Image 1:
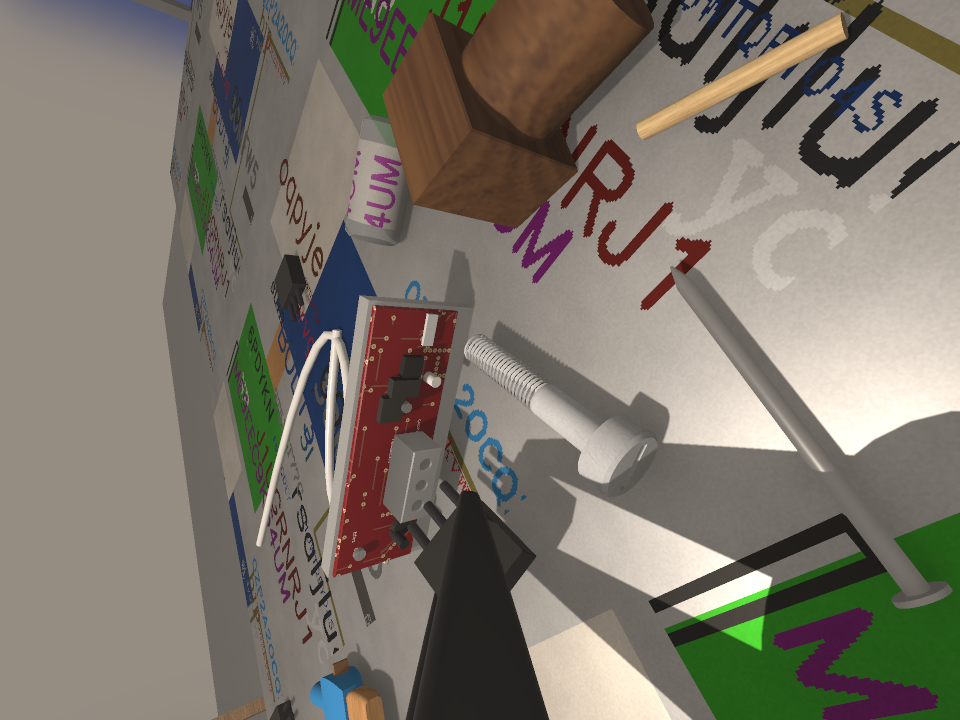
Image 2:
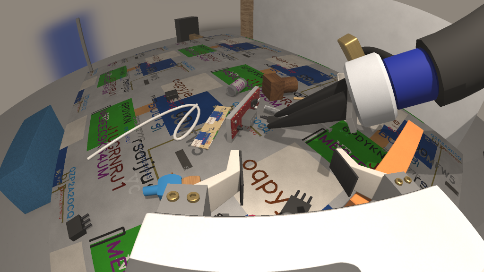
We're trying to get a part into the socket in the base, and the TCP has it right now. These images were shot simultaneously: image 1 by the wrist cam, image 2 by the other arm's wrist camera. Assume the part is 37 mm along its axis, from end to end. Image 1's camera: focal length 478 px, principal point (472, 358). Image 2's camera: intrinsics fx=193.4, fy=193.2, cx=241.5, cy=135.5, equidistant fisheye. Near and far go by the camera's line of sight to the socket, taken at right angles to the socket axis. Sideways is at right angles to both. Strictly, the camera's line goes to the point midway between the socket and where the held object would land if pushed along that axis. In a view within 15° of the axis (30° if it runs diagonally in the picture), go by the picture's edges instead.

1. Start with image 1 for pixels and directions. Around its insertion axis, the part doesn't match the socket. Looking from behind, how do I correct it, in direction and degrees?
Counter-clockwise by 32°

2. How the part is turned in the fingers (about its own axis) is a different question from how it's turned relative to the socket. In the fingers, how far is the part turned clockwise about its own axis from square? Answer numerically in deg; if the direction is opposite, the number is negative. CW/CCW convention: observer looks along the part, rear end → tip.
32

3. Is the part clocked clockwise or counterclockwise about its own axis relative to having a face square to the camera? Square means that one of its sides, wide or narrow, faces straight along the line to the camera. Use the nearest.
counterclockwise

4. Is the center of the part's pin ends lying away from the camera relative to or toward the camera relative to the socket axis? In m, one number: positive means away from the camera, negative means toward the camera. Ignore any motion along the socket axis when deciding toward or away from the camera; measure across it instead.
-0.006

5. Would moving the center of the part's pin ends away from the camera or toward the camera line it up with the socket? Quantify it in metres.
0.006 m away

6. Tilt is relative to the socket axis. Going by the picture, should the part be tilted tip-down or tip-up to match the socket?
tip-down

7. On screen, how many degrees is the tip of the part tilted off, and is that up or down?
4°, up

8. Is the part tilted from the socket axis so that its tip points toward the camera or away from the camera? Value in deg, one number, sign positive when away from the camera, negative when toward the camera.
-4

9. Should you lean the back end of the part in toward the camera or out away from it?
toward
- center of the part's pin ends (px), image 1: (427, 505)
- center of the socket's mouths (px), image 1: (421, 485)
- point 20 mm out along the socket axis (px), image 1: (455, 519)
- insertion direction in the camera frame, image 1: [-0.61, -0.33, 0.73]
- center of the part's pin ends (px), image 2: (262, 116)
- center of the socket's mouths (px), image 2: (253, 118)
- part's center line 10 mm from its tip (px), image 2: (268, 118)
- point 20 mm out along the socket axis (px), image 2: (266, 121)
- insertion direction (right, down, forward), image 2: [-0.91, -0.27, 0.32]
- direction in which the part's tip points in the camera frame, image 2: [-0.87, -0.32, 0.38]
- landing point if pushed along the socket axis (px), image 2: (254, 114)
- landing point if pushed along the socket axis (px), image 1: (407, 484)

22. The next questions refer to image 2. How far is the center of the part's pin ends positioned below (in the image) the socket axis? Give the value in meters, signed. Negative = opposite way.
-0.006

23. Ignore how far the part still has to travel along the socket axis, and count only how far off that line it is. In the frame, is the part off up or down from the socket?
up
